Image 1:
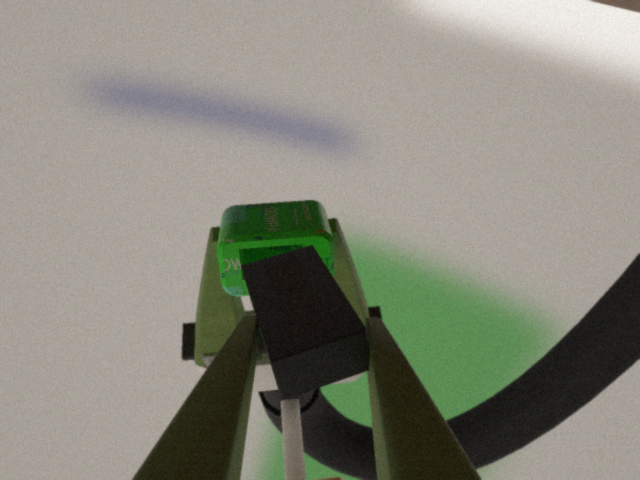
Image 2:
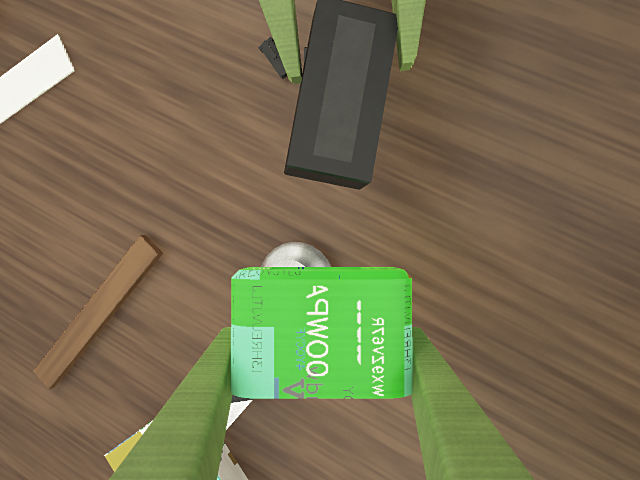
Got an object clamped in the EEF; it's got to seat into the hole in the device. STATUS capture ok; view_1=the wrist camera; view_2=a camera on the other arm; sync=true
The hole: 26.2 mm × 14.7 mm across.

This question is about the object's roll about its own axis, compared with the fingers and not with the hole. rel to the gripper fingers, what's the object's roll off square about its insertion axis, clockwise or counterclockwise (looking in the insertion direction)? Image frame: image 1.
counterclockwise
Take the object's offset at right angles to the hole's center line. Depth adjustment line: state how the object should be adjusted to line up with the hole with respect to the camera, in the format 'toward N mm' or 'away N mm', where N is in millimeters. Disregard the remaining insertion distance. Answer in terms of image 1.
away 11.9 mm
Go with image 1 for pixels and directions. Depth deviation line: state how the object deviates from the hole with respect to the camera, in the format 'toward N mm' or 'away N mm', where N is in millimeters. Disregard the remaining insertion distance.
toward 11.9 mm
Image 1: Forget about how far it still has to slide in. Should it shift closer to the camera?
No
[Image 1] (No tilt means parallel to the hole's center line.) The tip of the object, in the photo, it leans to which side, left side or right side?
left
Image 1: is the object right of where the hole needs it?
yes
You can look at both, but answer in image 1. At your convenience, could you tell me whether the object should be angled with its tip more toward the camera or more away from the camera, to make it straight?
Toward
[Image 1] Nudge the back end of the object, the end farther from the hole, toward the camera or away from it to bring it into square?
Away from it
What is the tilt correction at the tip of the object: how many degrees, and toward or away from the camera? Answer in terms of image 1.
3.2° toward the camera
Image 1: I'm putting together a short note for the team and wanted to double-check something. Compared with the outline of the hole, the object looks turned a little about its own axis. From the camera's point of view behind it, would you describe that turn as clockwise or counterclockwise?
Counterclockwise
